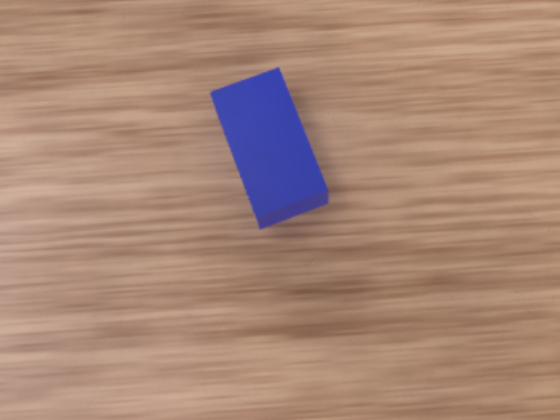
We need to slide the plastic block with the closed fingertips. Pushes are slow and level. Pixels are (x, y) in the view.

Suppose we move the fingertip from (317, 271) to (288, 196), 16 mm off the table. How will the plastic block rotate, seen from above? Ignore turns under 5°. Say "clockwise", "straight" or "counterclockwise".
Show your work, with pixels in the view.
In the view, it goes mostly up.
The center of mass is at (269, 148).
The push's line passes through the center of mass.
Pushing up, through the center of mass, slides it with almost no turn.
Answer: straight
